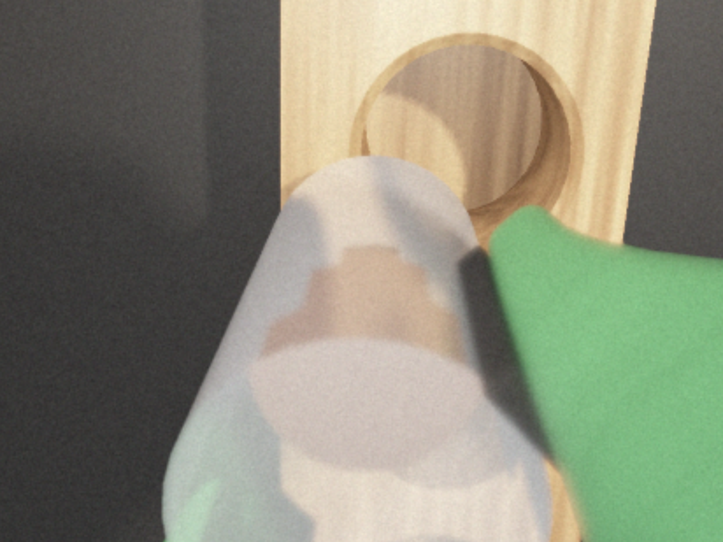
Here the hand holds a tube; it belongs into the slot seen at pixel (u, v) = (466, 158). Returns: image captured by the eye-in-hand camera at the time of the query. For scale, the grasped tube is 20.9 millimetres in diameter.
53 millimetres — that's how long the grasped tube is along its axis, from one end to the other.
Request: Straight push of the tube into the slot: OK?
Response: No. Shift the tube 9 mm right and 9 mm up in the image. Then guide it straight in.

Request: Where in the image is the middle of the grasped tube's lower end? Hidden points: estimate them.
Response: [373, 258]

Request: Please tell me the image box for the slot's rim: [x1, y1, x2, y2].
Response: [360, 46, 572, 261]

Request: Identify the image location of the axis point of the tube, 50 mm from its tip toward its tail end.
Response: [358, 496]

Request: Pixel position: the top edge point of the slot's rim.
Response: [470, 45]

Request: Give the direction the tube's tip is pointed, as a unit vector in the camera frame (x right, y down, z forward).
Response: [0.01, -0.41, 0.91]

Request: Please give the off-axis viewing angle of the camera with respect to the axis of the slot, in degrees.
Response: 11°

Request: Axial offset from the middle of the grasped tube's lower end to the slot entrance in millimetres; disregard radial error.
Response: Hard to tell from nearly end-on: about 0 to 8 mm. A look from the side would help.

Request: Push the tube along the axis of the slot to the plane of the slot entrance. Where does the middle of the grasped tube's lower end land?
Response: [374, 243]

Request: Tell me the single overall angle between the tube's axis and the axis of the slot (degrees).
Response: 0°
